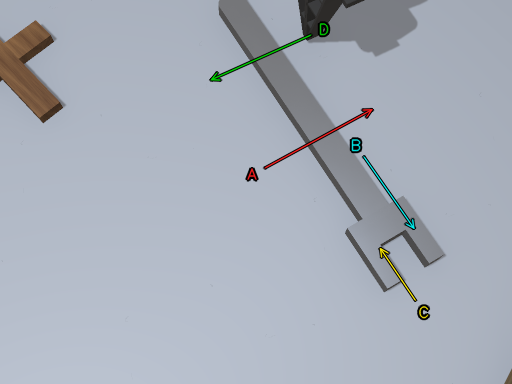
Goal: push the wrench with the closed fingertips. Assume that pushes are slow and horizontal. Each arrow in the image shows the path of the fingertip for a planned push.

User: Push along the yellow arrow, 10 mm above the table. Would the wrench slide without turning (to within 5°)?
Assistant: Yes.
